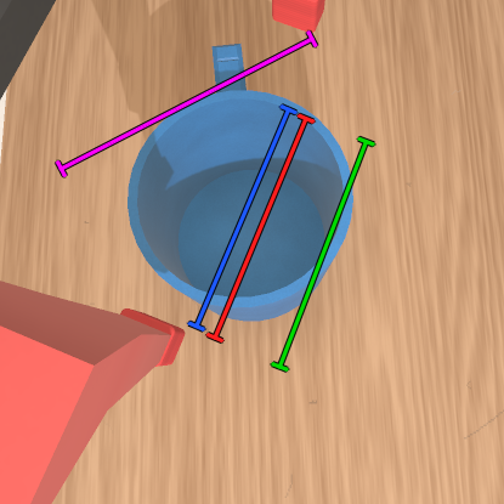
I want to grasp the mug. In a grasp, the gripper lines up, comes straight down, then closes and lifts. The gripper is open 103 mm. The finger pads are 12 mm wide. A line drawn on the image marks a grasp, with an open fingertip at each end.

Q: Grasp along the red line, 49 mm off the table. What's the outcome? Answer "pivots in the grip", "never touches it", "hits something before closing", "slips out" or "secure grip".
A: secure grip
